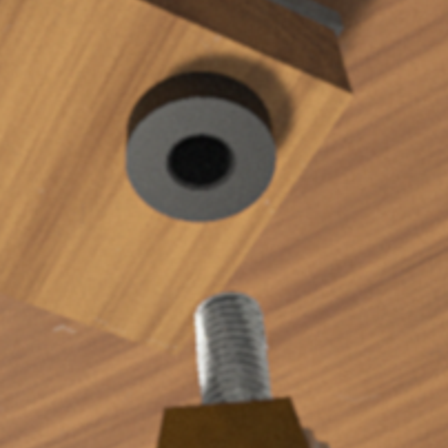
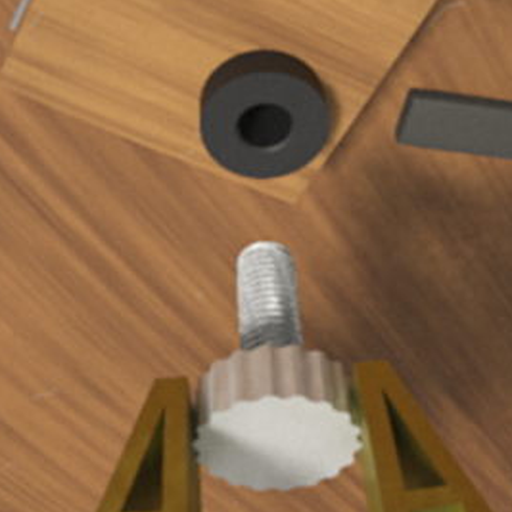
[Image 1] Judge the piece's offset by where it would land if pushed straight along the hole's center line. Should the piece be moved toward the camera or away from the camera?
toward the camera

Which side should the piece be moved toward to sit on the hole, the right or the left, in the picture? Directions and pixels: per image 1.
left

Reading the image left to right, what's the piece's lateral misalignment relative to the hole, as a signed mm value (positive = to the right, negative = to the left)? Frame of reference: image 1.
+2 mm
